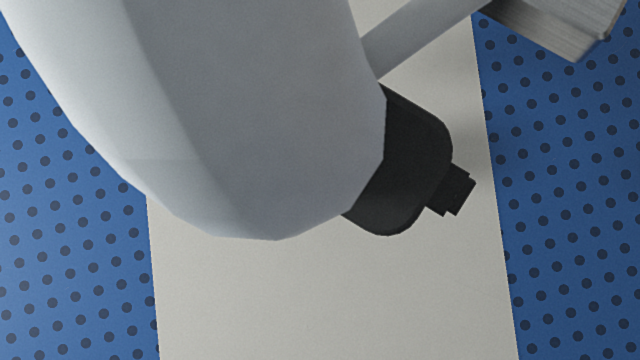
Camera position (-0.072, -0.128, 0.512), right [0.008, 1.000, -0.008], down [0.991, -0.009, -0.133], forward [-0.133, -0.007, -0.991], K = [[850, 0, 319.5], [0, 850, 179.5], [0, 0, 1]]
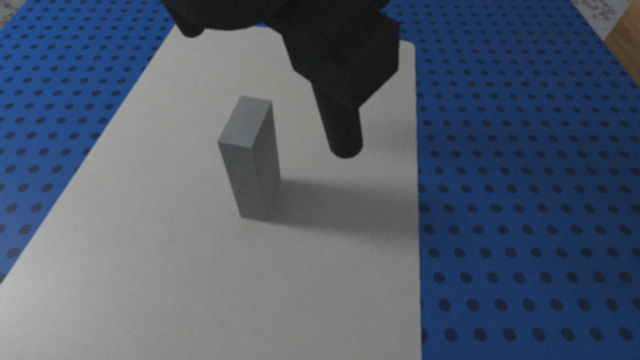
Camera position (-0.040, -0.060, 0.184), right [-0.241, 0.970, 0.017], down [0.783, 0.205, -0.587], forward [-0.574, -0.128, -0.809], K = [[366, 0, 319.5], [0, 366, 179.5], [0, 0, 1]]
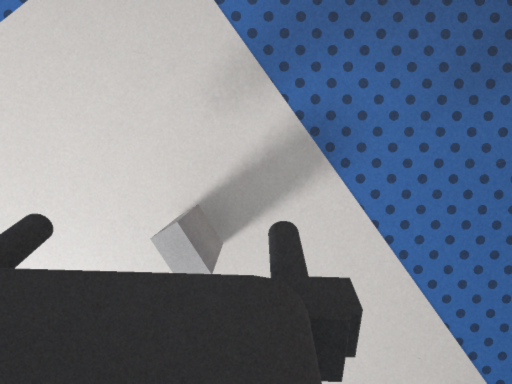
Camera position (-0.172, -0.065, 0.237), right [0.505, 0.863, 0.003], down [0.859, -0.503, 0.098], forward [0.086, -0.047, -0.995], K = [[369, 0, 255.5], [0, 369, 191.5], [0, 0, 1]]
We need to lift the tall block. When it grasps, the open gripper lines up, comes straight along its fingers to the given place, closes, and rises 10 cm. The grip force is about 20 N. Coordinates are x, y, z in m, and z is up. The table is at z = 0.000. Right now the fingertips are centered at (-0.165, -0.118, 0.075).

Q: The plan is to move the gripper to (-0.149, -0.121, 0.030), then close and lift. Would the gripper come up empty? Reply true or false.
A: false

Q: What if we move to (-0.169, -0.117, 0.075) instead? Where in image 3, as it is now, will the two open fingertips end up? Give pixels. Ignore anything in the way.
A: (49, 216) and (263, 223)

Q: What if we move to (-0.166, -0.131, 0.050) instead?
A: (56, 228) and (241, 233)

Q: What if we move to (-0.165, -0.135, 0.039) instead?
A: (62, 230) and (237, 235)

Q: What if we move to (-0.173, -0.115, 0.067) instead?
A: (59, 205) and (263, 211)
